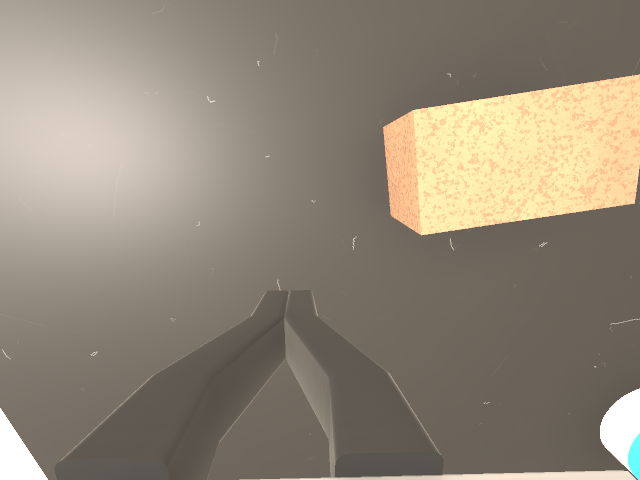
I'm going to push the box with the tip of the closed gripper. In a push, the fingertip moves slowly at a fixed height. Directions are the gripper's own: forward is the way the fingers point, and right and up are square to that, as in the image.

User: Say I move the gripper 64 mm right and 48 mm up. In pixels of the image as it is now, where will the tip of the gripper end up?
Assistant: [468, 183]

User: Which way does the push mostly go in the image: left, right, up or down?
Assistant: right

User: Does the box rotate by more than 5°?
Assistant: No.
